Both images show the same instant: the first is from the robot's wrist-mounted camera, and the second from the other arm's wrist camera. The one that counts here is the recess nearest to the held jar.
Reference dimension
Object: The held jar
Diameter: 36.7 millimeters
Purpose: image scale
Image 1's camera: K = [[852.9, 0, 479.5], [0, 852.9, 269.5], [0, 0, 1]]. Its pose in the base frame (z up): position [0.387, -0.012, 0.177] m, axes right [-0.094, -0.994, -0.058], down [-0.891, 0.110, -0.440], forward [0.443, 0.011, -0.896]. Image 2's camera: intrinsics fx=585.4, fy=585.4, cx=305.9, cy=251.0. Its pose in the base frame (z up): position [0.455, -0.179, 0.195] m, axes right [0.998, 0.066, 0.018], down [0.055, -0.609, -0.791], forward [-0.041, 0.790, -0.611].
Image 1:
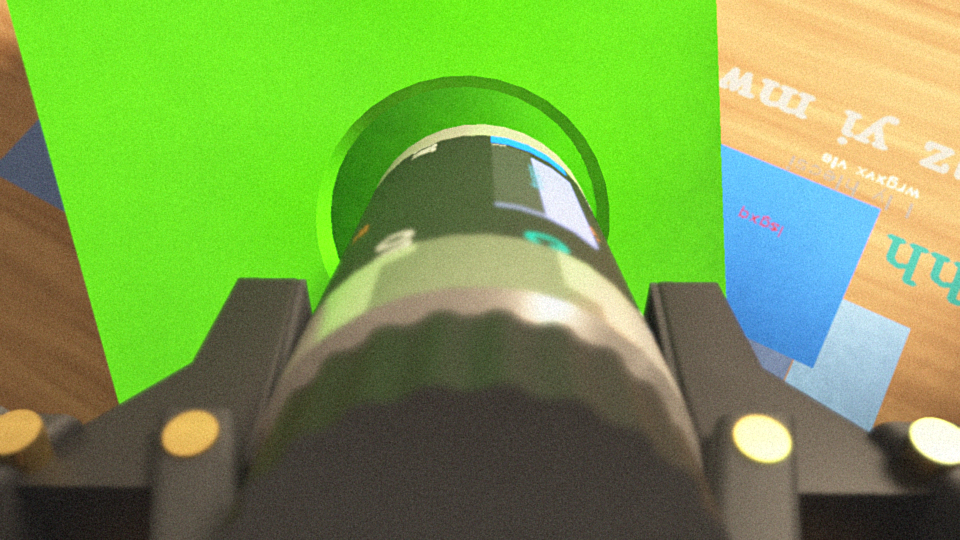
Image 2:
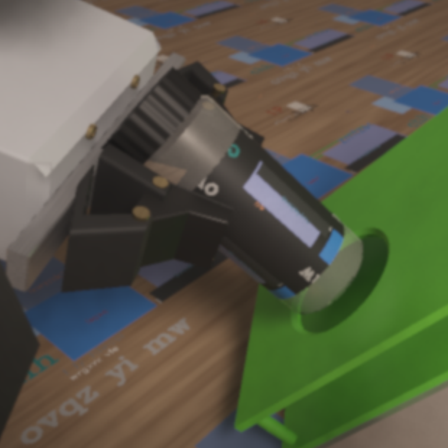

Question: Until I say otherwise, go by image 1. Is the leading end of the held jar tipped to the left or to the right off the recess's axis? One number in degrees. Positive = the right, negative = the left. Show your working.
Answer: Leading end at (478, 233)
50 mm back along its center line: (477, 360)
If it were straight, that would be at (493, 353)
The difference has a component of 16.5 px to the left
At about 9.04 px/mm, that's 16.5 / 9.04 = 1.8 mm
Its rear end leans asin(1.8 / 50) = 2° that way, so its leading end points to the right
Final answer: 2
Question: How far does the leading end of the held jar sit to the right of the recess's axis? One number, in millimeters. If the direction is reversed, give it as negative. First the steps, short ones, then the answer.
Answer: Leading end at (478, 233), recess at (463, 225)
Gap along the axis ≈ 4.2 mm
Pushed straight in, it lands at (477, 226)
Its miss has a component of 13.8 px to the right
Scale that way ≈ 5.86 px/mm
Offset = 13.8 / 5.86 = 2.4 mm
Final answer: 2.4
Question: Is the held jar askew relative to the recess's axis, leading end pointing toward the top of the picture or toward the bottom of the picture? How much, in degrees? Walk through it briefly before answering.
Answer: Leading end at (478, 233)
50 mm back along its center line: (477, 360)
If it were straight, that would be at (493, 353)
The difference has a component of 6.9 px toward the bottom of the picture
At about 8.33 px/mm, that's 6.9 / 8.33 = 0.8 mm
Its rear end leans asin(0.8 / 50) = 1° that way, so its leading end points toward the top of the picture
Final answer: up, 1°
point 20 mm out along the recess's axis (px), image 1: (466, 259)
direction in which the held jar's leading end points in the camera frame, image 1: [0.00, -0.32, 0.95]
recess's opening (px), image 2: (337, 279)
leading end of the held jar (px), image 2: (329, 277)
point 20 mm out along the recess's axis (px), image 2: (301, 247)
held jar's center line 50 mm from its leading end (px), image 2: (230, 190)
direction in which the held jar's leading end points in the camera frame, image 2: [0.69, 0.61, 0.38]
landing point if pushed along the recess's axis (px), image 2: (336, 283)
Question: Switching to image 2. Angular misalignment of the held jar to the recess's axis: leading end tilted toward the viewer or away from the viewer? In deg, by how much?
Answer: toward, 2°
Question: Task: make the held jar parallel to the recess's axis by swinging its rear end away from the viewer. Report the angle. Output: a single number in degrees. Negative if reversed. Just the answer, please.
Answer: -2
